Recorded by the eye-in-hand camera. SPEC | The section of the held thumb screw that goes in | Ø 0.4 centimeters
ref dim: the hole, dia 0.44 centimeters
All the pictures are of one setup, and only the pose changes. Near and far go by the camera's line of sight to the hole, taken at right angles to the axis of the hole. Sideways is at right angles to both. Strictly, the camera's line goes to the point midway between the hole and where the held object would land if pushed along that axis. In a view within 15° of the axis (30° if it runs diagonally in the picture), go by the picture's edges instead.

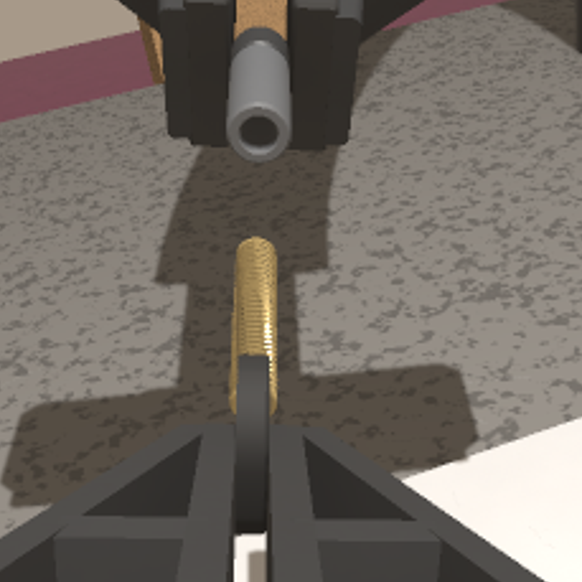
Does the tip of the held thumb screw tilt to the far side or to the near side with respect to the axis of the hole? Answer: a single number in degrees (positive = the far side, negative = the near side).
0
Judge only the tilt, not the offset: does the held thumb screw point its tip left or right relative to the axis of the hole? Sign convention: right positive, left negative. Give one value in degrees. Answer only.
0
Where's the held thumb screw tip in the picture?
(256, 254)
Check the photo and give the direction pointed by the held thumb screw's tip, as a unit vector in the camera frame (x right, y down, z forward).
[-0.05, -0.68, 0.74]

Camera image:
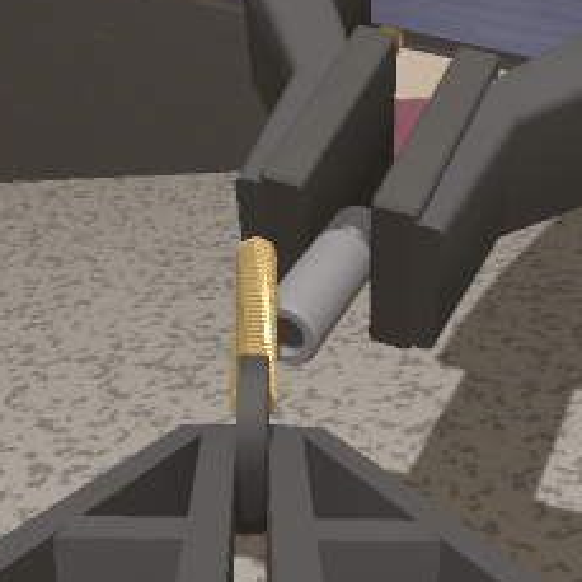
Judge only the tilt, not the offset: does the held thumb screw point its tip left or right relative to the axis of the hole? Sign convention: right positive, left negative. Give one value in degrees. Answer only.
-21
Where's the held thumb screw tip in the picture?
(256, 254)
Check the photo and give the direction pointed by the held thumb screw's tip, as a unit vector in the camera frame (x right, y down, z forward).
[-0.05, -0.68, 0.74]

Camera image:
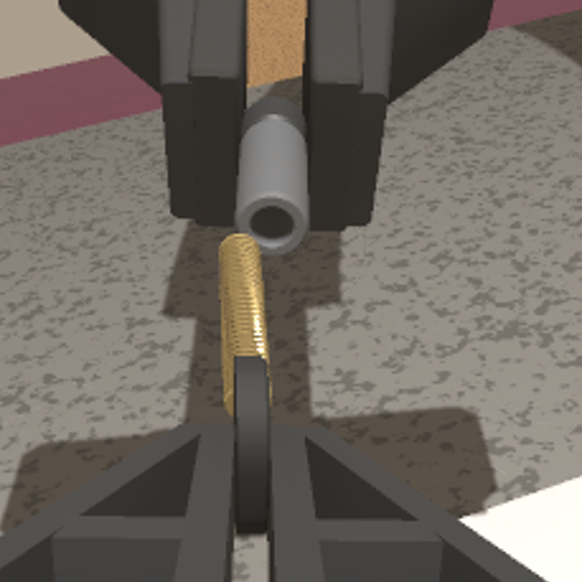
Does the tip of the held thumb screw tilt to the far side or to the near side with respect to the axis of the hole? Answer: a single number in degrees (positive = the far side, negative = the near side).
-1
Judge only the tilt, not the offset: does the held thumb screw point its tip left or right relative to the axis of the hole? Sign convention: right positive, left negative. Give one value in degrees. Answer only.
-4
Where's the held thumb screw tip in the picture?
(239, 250)
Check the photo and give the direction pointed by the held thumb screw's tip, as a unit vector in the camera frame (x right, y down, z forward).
[-0.10, -0.69, 0.72]

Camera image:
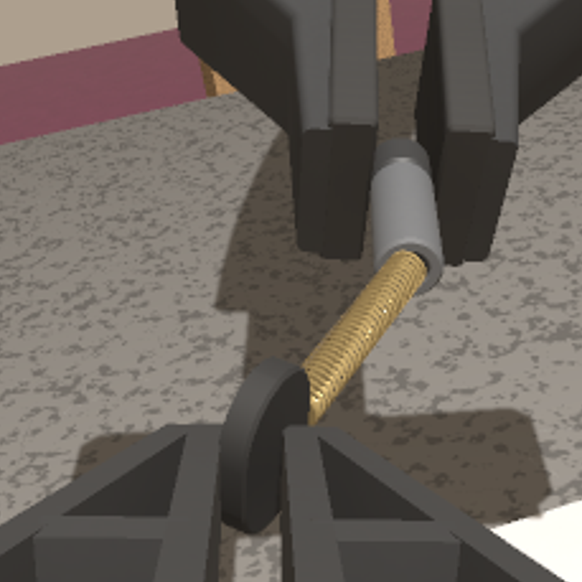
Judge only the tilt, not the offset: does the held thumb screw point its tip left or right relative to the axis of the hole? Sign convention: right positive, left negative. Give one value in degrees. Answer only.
27
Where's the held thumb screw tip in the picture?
(407, 268)
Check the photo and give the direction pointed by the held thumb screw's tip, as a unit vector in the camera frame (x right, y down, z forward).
[0.45, -0.62, 0.65]
